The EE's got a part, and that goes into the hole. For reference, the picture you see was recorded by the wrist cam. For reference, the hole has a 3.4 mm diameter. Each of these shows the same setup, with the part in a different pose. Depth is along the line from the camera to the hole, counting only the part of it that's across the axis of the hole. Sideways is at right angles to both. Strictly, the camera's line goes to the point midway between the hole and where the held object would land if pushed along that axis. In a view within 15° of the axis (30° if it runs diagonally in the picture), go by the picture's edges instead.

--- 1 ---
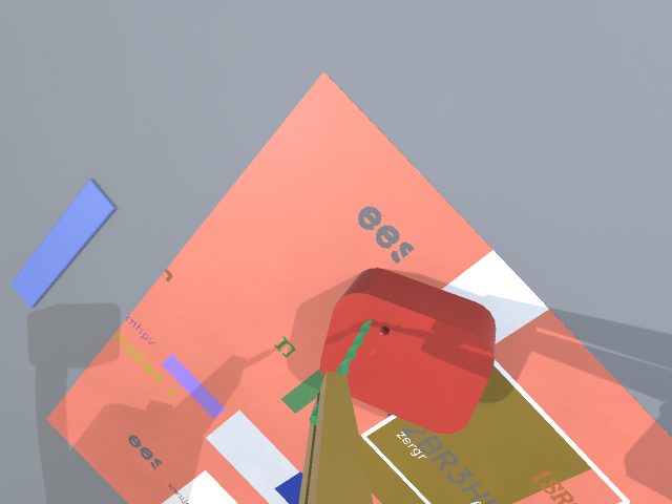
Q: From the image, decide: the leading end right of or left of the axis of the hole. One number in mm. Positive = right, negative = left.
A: -6.3

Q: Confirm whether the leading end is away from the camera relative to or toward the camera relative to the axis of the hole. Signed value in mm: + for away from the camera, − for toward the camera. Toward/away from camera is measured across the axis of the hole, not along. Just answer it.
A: -0.2

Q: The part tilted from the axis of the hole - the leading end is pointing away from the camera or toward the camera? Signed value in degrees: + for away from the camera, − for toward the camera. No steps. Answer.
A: -1.5

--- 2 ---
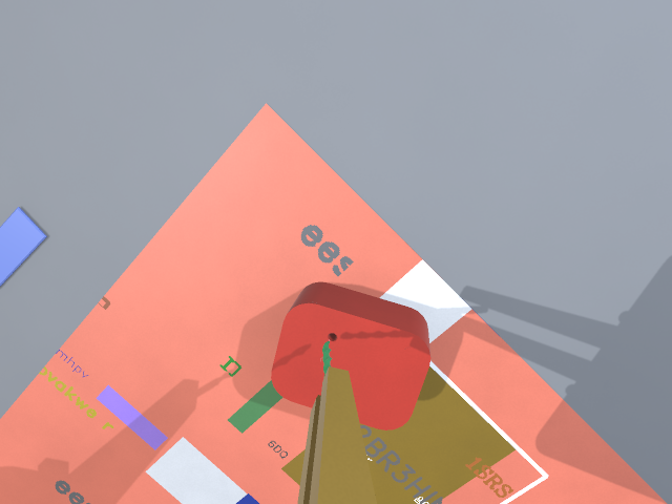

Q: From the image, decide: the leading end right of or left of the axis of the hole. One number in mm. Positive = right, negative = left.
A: -1.2

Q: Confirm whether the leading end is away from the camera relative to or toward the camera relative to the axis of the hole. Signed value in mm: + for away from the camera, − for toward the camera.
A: -0.9

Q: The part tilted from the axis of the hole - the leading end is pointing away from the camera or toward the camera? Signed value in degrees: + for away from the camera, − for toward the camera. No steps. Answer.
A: 9.6

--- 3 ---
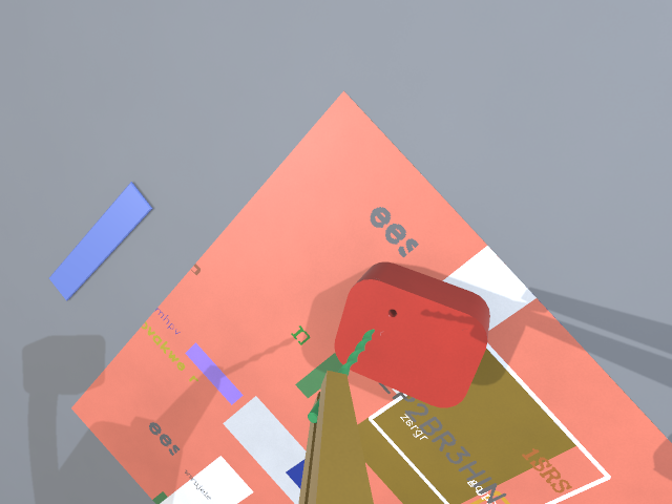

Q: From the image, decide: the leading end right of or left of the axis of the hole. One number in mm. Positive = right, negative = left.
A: -3.1

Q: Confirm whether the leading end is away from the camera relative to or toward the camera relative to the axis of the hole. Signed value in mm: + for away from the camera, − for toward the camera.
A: -1.9

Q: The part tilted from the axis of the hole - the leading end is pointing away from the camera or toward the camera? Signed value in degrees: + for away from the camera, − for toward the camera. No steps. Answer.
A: -0.6
